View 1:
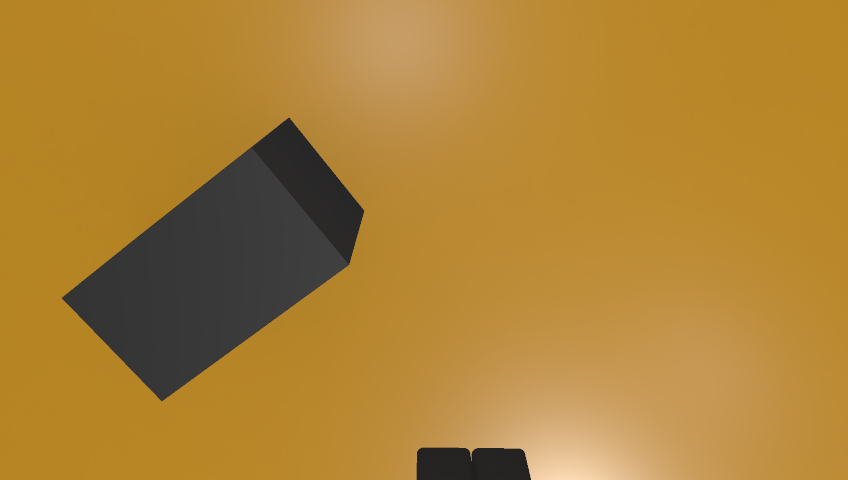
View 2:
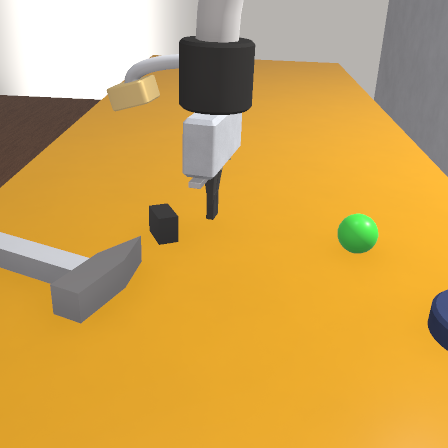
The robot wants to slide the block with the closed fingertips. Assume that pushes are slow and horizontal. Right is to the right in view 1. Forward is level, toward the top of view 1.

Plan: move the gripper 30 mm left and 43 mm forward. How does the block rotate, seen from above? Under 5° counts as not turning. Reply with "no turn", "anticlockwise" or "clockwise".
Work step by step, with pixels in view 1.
The push goes from [470, 466] to [294, 240].
In view 1, it goes mostly up.
The center of mass is at [229, 249]. Projected to the push's height, it's at [233, 245].
The push's line passes right of the center of mass.
Pushing up, right of the center of mass, turns it counterclockwise.
Answer: anticlockwise

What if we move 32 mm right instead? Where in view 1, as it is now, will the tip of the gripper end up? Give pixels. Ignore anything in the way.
[644, 466]
